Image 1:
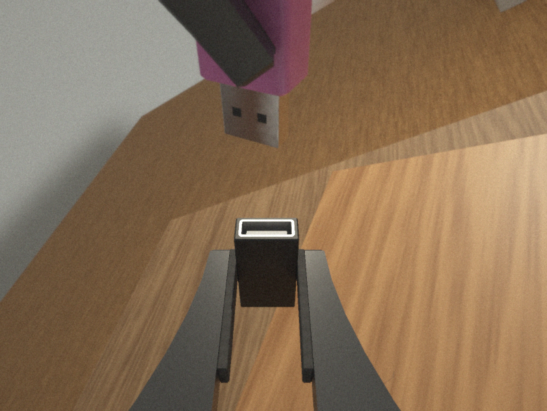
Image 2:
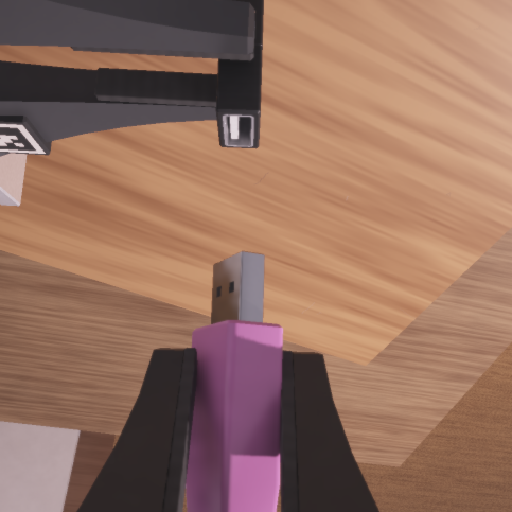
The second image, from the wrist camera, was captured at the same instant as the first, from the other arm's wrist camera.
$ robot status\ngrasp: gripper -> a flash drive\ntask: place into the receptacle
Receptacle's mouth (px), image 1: x=266, y=228
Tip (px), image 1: x=256, y=136
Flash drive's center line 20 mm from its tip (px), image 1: x=252, y=29
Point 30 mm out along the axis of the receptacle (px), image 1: x=264, y=114
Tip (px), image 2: x=238, y=259
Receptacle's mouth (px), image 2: x=238, y=131
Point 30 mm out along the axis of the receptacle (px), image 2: x=232, y=289
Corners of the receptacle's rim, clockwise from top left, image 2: x=224, y=115, x=251, y=116, x=251, y=146, x=227, y=145
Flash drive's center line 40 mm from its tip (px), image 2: x=229, y=498
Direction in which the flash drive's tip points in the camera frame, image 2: [0.03, -0.98, 0.19]
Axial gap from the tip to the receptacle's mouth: 24.9 mm
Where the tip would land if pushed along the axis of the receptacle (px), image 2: x=242, y=127
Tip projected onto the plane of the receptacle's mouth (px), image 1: x=259, y=225
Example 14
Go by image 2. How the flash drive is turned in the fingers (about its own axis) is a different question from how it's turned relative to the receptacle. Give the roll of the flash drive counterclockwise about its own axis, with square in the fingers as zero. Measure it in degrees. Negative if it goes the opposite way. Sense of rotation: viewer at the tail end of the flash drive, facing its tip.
-27
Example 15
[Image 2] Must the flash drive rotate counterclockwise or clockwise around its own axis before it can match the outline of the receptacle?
Counterclockwise
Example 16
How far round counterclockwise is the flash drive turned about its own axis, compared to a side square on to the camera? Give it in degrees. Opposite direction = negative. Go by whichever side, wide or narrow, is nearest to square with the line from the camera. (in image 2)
-25
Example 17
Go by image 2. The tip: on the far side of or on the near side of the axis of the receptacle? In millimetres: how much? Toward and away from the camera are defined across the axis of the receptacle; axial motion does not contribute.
Near side, 1.8 mm
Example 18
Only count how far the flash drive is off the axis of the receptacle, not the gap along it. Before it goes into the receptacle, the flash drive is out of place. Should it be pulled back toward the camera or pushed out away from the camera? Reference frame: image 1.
Pulled back
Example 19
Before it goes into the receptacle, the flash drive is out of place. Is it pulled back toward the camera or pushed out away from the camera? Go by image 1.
Pushed out
